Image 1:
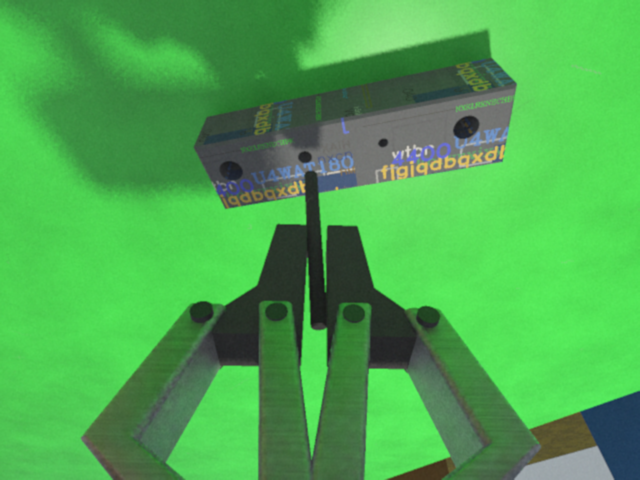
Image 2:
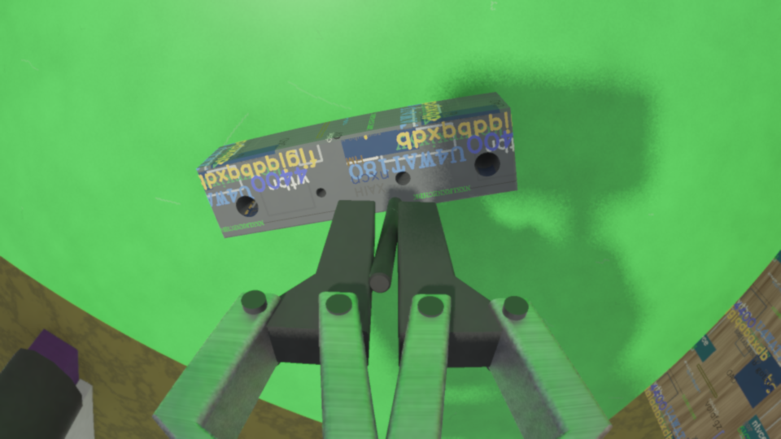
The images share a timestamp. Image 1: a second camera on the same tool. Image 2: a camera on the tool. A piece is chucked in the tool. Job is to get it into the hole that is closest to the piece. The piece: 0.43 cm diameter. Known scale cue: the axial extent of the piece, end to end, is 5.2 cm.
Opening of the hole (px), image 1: (305, 157)
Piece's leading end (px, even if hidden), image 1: (310, 174)
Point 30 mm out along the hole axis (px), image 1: (303, 213)
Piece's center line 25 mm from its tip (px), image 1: (314, 237)
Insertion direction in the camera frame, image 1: [-0.01, -0.71, 0.70]
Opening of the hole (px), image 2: (402, 178)
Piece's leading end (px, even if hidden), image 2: (395, 203)
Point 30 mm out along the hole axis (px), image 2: (402, 224)
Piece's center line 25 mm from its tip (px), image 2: (389, 233)
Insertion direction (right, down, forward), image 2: [0.03, -0.49, 0.87]
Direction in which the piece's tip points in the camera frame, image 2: [0.07, -0.32, 0.94]
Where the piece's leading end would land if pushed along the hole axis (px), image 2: (396, 184)
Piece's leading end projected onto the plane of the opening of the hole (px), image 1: (310, 151)

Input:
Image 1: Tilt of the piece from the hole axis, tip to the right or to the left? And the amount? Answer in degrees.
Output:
3° left

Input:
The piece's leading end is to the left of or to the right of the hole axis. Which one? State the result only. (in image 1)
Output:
Right

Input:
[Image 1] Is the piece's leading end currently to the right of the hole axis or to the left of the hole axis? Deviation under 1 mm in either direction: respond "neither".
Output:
Right

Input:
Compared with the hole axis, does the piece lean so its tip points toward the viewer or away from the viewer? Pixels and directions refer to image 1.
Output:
Toward

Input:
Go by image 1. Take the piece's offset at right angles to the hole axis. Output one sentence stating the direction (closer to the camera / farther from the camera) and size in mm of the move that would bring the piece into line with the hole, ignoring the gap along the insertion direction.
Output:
Move it 2.4 mm farther from the camera.

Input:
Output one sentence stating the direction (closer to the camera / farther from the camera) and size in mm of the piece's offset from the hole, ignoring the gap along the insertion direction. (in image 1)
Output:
The piece is 2.4 mm closer to the camera.

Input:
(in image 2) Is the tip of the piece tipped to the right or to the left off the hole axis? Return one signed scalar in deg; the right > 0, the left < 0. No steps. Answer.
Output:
+2

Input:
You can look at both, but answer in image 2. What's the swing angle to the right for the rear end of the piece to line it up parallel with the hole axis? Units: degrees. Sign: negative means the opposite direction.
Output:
+2
